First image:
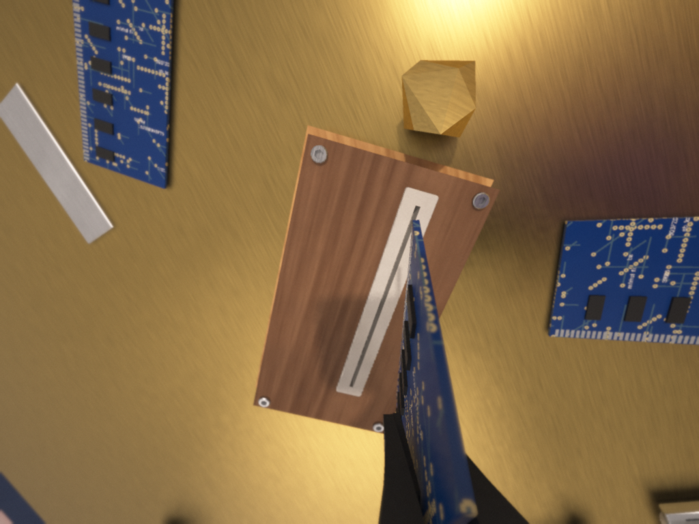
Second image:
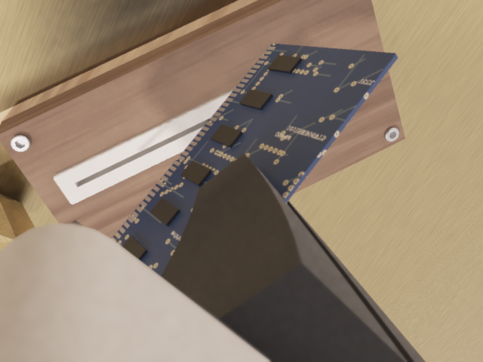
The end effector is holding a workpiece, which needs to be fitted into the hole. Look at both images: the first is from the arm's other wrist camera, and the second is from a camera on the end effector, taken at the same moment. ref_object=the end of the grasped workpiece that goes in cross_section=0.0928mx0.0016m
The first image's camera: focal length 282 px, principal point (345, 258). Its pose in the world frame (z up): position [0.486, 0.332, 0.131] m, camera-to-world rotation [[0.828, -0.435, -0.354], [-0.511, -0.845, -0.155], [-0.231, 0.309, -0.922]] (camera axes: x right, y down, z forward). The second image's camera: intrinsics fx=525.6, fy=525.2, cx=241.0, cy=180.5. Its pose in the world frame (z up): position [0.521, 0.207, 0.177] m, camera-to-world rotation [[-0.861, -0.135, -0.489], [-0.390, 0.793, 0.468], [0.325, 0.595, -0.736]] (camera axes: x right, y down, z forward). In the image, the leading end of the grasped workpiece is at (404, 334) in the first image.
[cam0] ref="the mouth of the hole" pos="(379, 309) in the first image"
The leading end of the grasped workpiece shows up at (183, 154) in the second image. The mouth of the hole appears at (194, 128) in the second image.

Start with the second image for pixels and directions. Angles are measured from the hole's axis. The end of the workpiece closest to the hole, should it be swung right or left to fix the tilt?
It should be swung right.
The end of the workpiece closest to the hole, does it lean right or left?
It leans left.
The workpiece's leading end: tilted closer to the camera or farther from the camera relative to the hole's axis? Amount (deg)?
Farther, 2°
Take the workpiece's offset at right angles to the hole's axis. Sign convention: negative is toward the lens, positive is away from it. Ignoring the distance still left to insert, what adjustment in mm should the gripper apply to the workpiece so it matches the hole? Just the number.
4.1
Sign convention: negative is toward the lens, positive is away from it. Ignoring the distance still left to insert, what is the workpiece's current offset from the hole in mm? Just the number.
-4.1
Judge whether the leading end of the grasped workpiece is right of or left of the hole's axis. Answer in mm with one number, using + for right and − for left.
-7.1
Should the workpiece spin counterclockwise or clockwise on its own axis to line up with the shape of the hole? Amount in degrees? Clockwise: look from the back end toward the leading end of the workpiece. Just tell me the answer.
Clockwise, 18°
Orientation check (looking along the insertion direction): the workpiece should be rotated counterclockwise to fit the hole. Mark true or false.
False
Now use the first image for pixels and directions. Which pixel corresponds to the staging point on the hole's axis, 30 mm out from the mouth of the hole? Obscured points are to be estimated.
(387, 357)
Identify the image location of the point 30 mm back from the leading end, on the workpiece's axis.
(411, 430)
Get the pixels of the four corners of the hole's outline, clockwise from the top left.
(413, 210), (418, 211), (354, 384), (350, 383)
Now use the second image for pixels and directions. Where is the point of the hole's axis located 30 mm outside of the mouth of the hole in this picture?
(211, 162)
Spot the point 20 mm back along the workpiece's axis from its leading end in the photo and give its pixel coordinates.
(214, 169)
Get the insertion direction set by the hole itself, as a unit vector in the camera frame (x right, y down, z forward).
[-0.25, -0.44, 0.86]
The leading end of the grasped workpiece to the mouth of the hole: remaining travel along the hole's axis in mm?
24.8 mm
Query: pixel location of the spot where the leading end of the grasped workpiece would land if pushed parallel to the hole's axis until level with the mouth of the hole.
(171, 126)
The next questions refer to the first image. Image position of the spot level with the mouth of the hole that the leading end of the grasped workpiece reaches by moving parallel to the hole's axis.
(394, 298)
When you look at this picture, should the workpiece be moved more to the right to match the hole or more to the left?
left
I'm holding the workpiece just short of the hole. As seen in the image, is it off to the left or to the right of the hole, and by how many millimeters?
To the right, 7.1 mm
